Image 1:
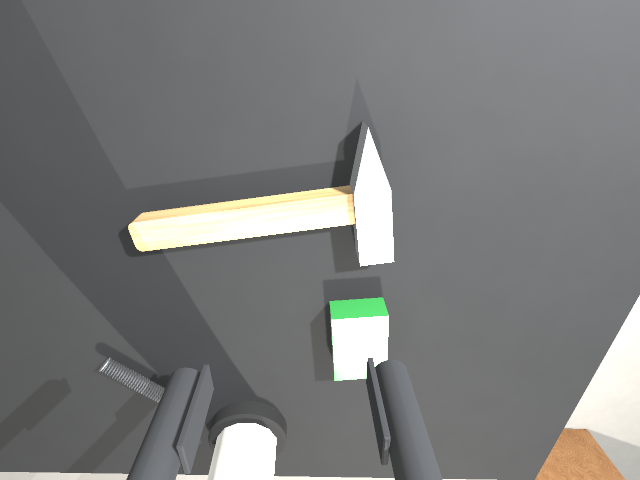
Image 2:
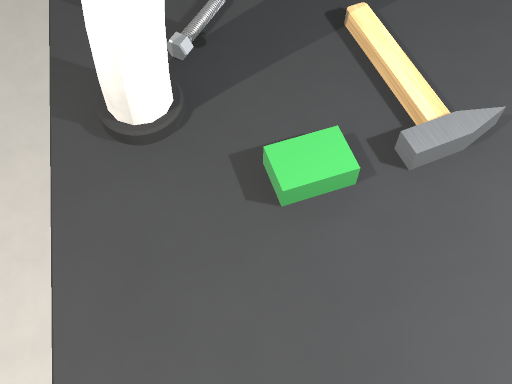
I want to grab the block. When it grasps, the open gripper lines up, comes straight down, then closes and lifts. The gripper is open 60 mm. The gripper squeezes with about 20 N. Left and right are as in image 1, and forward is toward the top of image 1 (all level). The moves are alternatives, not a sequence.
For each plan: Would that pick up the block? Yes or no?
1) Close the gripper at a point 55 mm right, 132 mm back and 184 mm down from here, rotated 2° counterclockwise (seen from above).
Yes
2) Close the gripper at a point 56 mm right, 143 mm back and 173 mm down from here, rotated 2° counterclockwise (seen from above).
Yes
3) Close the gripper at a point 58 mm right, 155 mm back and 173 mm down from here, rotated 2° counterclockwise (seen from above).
Yes
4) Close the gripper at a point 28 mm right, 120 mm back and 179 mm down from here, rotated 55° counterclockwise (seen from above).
No
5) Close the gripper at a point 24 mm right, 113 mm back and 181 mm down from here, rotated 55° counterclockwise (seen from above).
No
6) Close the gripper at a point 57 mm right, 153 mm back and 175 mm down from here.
Yes
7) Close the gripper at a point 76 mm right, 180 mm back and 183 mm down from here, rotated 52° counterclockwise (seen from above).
No
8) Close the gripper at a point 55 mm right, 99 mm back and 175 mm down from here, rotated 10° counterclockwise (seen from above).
No
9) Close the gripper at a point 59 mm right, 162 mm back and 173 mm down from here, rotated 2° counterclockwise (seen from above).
Yes
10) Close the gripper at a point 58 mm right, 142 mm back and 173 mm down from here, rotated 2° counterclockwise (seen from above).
Yes
